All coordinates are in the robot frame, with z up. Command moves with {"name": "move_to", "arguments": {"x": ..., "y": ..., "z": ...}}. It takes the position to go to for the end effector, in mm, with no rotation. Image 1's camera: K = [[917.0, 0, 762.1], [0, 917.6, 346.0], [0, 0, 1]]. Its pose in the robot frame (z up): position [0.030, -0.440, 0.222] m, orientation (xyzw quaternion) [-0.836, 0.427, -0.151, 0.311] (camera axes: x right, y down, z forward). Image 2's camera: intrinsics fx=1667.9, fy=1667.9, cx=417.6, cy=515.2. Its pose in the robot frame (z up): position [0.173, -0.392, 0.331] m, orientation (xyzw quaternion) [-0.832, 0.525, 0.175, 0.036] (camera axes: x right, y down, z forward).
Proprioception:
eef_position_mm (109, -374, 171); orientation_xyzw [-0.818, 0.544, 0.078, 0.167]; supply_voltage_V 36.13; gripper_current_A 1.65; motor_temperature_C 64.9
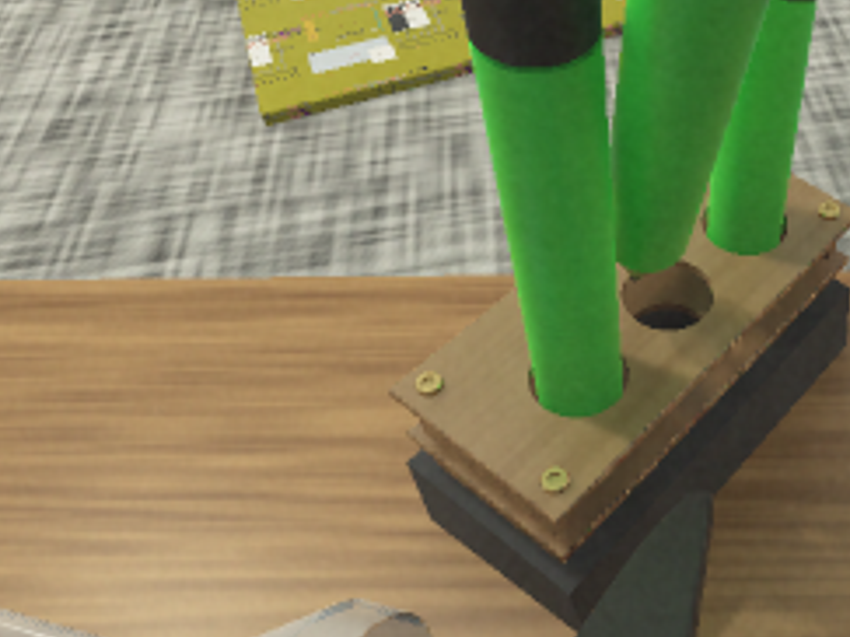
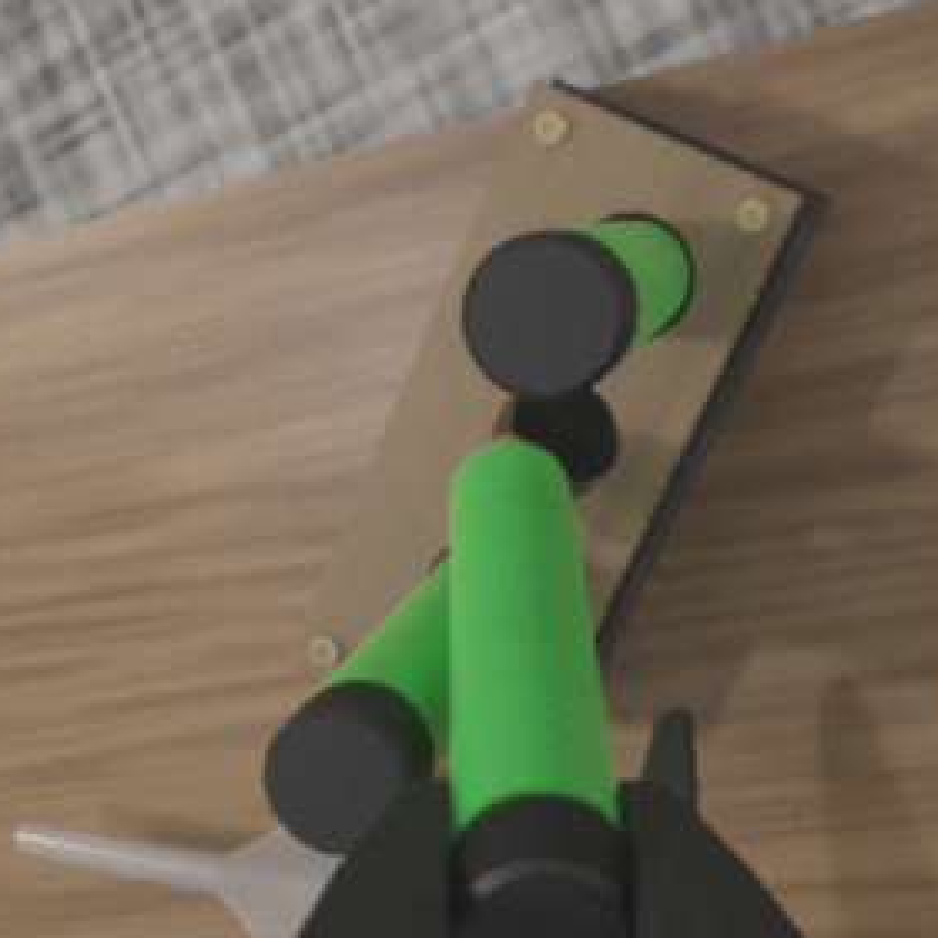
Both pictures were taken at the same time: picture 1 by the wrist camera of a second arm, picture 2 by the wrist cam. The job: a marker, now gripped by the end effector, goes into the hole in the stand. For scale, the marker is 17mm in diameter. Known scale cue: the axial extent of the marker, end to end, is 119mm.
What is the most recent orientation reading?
[-0.818, 0.544, 0.078, 0.167]

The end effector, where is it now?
(109, -374, 171)
